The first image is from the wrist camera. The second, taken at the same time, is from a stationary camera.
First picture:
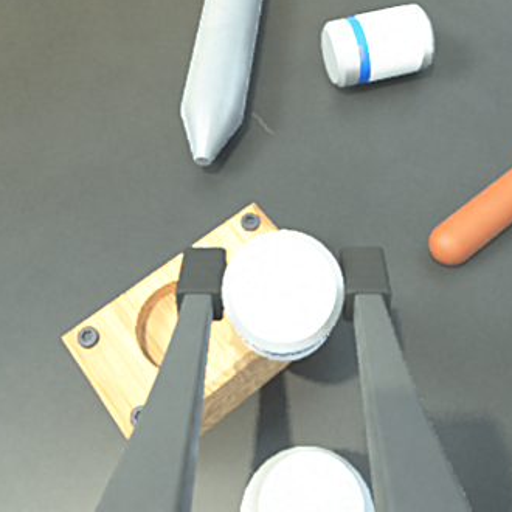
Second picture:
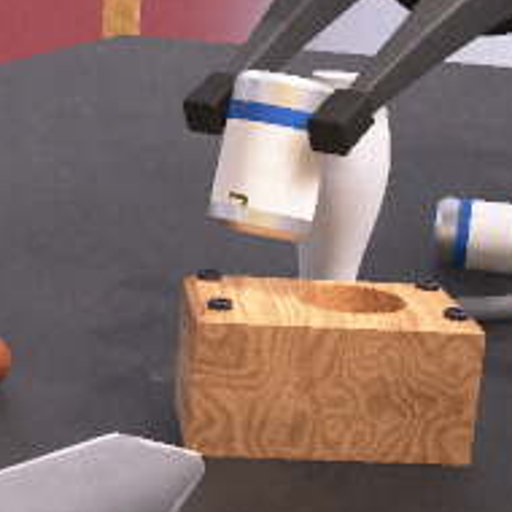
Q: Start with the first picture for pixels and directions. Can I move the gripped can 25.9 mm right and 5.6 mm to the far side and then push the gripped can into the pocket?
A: Not yet. That move goes the wrong way. Tilt the gripped can's top 3.0° right and 12.8° to the far side, pivoting on its bottom. Move the gripped can 25.9 mm left and 5.6 mm to the far side. Then push it straight in.
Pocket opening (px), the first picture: [184, 324]
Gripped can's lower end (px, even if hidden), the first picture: [283, 310]
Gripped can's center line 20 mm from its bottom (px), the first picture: [283, 300]
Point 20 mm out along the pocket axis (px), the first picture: [174, 297]
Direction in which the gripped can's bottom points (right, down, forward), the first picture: [0.00, 0.33, 0.94]
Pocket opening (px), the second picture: [350, 298]
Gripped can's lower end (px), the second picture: [256, 233]
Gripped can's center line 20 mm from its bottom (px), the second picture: [273, 151]
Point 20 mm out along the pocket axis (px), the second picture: [358, 214]
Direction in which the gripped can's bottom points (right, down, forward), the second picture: [-0.20, 0.98, 0.05]
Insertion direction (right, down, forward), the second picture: [-0.06, 0.97, 0.24]
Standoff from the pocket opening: 10.9 mm
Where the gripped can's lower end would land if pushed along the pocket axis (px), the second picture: [253, 276]
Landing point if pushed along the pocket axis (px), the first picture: [283, 324]

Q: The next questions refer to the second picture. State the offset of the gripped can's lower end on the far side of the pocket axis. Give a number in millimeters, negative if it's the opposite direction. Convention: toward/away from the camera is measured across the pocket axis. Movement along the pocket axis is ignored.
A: 12.6

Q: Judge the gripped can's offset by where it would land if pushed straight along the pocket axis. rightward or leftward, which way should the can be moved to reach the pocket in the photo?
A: rightward
